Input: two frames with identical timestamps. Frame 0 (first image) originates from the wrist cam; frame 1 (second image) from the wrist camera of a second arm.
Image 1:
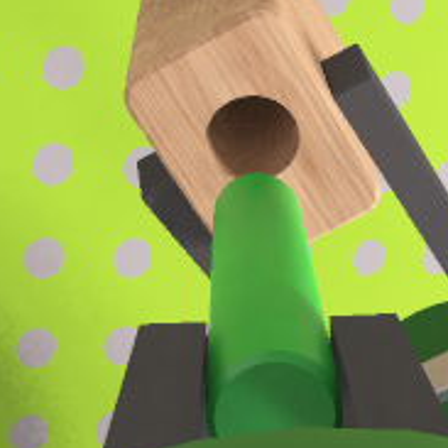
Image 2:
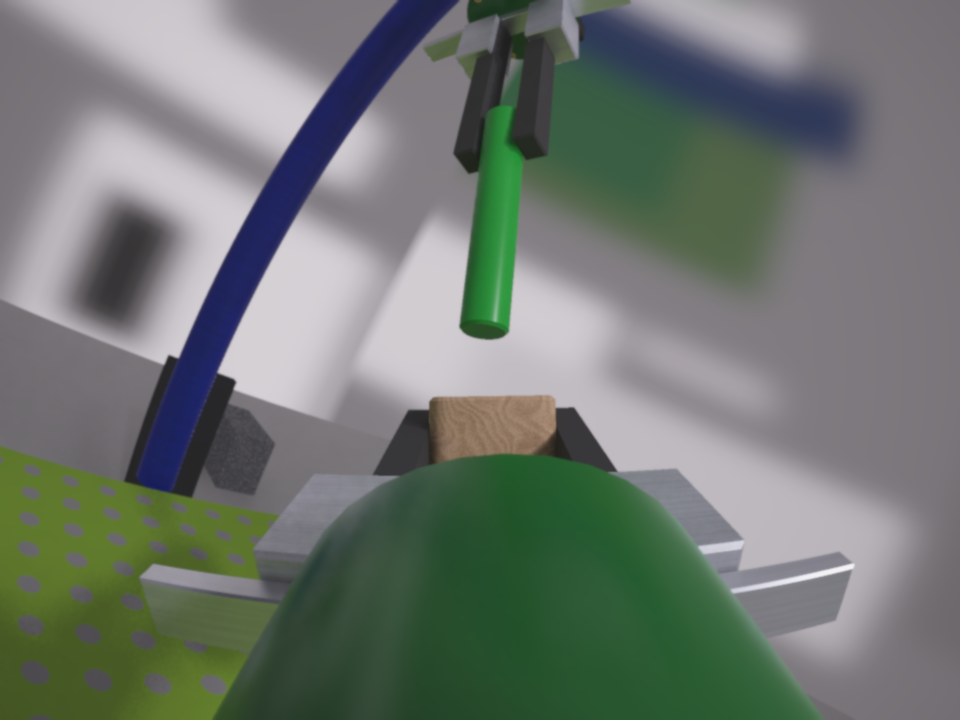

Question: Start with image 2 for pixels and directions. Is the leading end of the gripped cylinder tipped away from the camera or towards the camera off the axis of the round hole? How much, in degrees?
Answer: 12° towards
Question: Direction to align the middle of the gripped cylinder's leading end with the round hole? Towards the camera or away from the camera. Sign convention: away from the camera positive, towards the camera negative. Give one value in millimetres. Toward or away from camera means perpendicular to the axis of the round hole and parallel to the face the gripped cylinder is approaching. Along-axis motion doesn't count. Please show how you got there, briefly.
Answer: Image 2: leading end at (483, 332), round hole at (492, 398)
Image 1: leading end at (256, 214), round hole at (252, 139)
Let g be the gap along the axis, d the offset away from image 2's camera, and s the offset to the right in image 2
s ≈ -2.9 mm
In image 2 it looks 23.5 mm out along the axis: 1.0 g - 0.03 d = 23.5
In image 1 it looks 15.6 mm out along the axis: 0.42 g - 0.82 d - 0.4 s = 15.6
Solving: g = 23.3 mm, d = -5.7 mm
So: 5.7
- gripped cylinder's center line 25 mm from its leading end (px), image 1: (259, 247)
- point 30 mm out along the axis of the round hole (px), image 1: (256, 201)
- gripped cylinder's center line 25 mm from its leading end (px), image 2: (490, 270)
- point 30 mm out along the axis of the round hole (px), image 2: (491, 316)
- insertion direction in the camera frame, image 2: [0.01, 0.99, -0.10]
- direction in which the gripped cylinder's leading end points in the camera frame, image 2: [-0.10, 0.95, -0.30]
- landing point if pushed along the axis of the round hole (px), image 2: (484, 398)
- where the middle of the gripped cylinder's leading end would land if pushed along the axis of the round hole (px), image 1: (254, 165)
